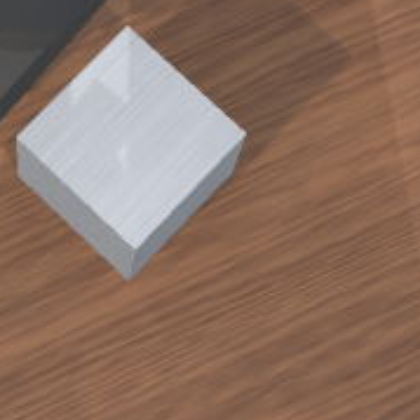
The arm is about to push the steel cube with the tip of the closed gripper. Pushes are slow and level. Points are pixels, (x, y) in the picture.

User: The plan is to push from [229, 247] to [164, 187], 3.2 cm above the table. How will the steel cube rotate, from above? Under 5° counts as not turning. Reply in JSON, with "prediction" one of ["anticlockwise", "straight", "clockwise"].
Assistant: {"prediction": "straight"}
